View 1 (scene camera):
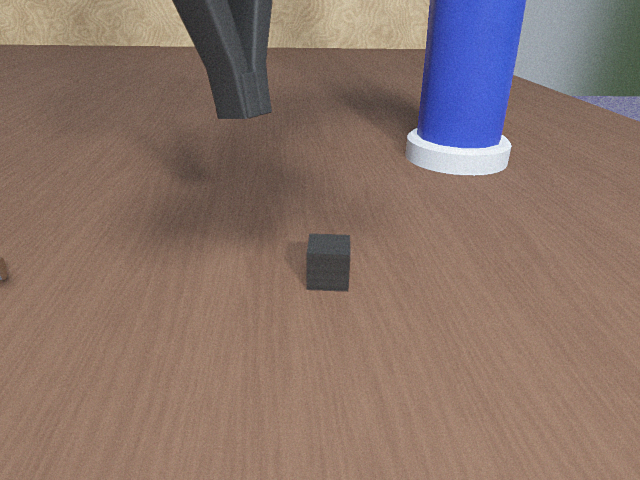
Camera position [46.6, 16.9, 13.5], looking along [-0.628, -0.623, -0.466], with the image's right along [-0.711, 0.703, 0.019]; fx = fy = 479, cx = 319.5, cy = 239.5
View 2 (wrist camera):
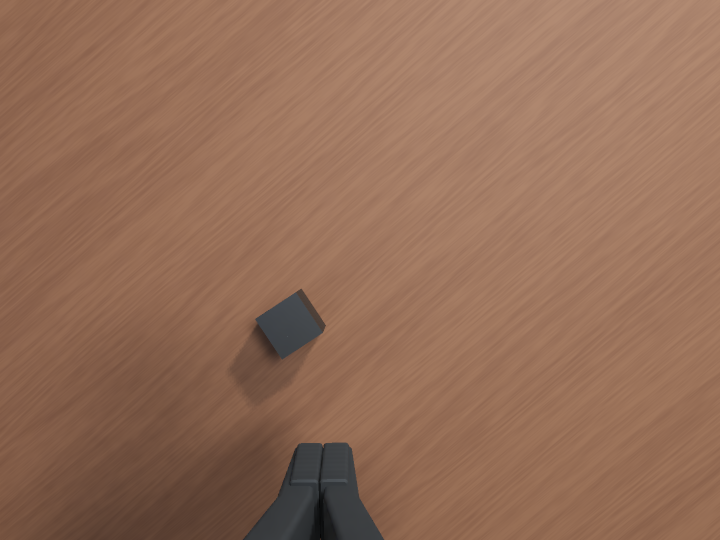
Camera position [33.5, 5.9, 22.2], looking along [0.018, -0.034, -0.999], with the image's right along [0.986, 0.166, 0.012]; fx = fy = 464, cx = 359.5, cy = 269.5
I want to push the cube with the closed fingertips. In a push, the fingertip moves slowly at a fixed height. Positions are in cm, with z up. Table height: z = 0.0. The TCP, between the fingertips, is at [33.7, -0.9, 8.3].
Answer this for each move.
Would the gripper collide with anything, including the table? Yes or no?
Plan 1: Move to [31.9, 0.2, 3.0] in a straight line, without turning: No
